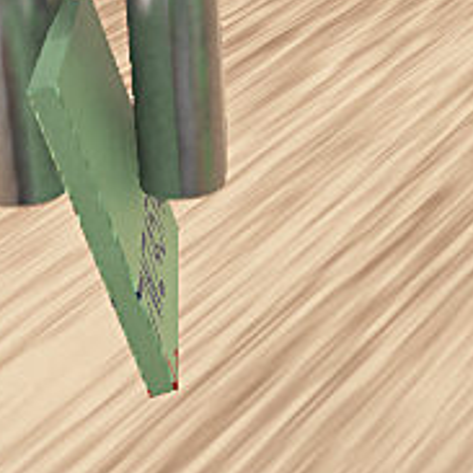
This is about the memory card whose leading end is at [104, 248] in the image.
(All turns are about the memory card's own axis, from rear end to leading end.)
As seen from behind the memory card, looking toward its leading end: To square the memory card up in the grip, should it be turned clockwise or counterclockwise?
Counterclockwise

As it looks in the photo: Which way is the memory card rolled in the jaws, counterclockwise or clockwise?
Counterclockwise

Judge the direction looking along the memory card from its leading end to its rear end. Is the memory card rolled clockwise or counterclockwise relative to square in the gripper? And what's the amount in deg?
16 deg counterclockwise

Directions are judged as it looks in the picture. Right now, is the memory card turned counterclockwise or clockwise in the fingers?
Counterclockwise

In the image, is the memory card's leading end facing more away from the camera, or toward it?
Toward
